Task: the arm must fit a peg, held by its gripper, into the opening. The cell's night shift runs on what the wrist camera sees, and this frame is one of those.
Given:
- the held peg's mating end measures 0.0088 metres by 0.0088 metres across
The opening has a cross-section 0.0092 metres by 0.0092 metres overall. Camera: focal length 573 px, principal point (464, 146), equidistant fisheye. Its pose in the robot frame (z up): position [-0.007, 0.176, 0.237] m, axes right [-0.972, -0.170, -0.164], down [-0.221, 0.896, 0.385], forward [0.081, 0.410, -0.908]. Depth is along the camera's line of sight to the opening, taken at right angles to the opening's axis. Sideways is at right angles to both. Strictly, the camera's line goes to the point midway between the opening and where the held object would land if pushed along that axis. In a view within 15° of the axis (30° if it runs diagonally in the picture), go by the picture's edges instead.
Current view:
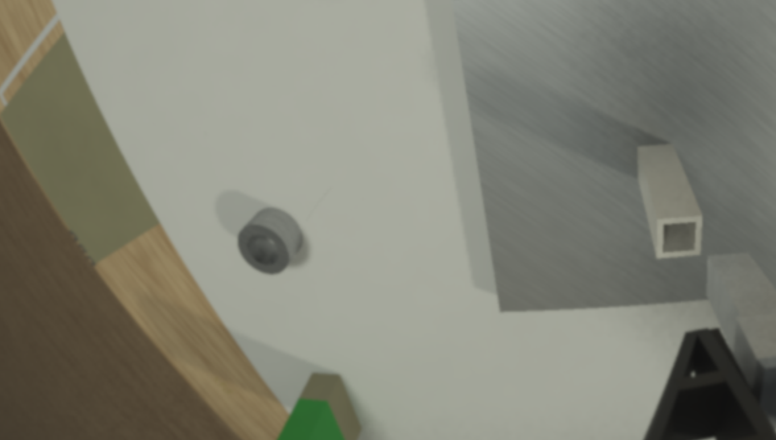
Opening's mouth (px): (679, 237)
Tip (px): (726, 273)
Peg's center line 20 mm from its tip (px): (750, 313)
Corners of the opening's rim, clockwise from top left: (663, 224), (696, 221), (694, 250), (662, 252)
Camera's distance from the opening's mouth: 15.9 cm
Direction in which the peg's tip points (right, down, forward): [0.21, -0.15, 0.97]
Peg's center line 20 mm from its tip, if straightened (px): (749, 335)
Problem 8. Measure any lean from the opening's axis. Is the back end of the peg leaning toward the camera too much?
Yes
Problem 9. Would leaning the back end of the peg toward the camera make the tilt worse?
Yes
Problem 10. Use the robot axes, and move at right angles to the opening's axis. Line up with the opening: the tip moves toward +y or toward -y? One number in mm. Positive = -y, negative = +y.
-13.1
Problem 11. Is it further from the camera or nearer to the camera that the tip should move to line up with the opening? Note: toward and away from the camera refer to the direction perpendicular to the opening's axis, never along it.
Further
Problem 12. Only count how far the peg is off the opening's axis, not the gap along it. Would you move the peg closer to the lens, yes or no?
No
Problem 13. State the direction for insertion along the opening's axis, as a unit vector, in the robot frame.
[0.00, 0.00, -1.00]
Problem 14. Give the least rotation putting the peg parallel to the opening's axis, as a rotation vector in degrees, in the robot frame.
[-13, -6, 0]
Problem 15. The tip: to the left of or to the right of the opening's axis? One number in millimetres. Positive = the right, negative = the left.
8.1
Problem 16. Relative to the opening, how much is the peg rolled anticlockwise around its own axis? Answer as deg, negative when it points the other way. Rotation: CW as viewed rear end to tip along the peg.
0
